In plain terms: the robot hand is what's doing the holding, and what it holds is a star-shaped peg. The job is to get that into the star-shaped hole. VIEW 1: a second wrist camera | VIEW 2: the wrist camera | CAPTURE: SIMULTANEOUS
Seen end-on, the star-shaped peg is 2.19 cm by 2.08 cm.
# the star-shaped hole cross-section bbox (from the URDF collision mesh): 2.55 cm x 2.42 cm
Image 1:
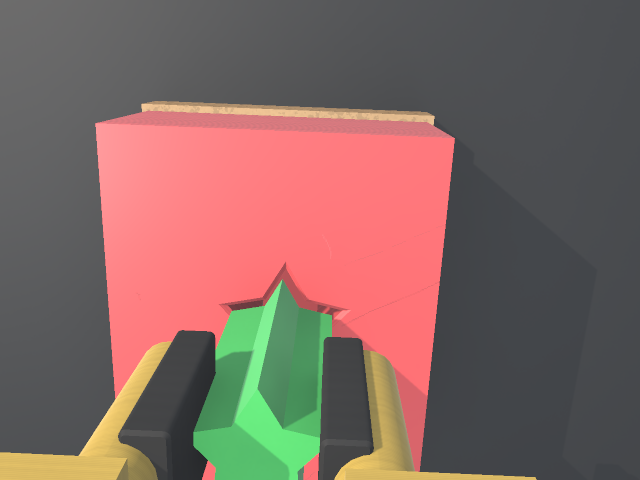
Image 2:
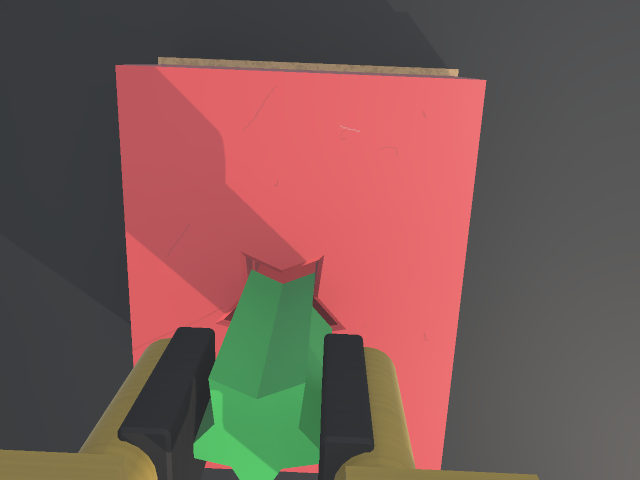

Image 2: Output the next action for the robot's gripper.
It's lined up and straight, so push it straight in.
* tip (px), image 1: (281, 328)
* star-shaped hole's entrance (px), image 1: (284, 326)
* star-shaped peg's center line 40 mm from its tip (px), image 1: (260, 439)
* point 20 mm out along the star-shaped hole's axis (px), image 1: (276, 372)
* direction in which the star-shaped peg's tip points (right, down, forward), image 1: [0.02, -0.29, 0.96]
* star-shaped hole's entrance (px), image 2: (280, 306)
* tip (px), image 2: (282, 311)
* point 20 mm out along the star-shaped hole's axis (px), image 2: (271, 349)
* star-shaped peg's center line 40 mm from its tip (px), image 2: (260, 419)
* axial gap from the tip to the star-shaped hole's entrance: 2 mm
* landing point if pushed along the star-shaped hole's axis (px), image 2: (283, 308)
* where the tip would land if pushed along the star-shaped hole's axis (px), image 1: (282, 325)
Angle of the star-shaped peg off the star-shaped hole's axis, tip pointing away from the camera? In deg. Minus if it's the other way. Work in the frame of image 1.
0
